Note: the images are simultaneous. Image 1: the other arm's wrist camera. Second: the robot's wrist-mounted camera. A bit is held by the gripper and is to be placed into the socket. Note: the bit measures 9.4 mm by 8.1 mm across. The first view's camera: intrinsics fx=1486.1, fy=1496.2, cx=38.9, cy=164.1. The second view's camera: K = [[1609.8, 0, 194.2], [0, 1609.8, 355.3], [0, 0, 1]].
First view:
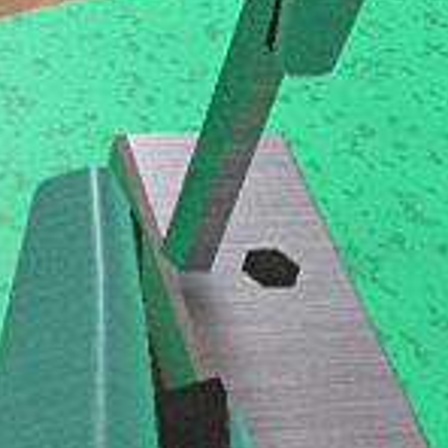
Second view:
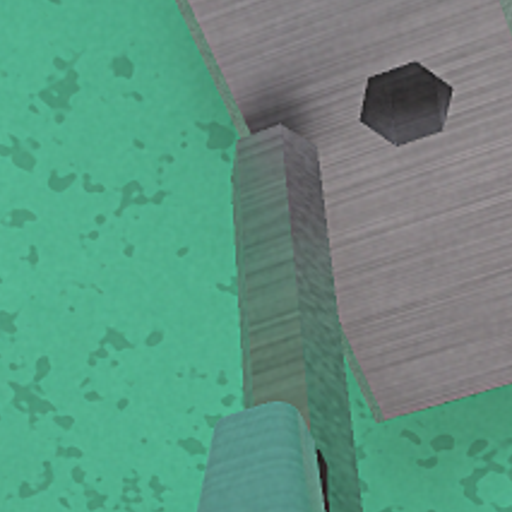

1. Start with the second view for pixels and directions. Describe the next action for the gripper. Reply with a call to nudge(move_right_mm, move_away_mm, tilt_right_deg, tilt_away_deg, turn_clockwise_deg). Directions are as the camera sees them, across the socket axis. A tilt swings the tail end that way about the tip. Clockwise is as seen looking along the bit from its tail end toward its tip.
nudge(13.5, -3.5, -3, -5, 0)

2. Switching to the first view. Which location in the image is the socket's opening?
(271, 268)

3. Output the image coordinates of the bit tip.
(187, 254)

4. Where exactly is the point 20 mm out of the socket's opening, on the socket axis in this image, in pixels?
(301, 169)

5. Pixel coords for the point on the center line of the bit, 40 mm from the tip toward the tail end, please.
(257, 58)

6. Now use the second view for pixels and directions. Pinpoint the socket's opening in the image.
(405, 104)

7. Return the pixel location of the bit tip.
(273, 158)

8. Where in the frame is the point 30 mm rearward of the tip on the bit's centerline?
(292, 364)

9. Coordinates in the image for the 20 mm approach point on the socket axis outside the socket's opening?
(419, 215)

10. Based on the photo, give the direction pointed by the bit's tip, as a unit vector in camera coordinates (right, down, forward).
[-0.02, -0.69, 0.73]

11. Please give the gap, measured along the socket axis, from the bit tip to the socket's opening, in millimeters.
2.9 mm

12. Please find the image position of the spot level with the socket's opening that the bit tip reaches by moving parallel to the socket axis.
(273, 144)

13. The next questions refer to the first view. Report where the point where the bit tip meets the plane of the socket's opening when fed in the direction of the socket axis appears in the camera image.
(184, 268)

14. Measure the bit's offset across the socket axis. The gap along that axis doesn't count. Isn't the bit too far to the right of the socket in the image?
No
